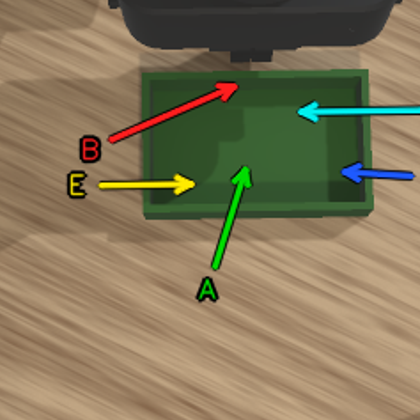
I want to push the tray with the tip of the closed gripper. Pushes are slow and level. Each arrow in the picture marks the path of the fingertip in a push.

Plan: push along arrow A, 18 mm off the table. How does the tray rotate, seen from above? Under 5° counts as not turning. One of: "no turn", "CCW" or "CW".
no turn
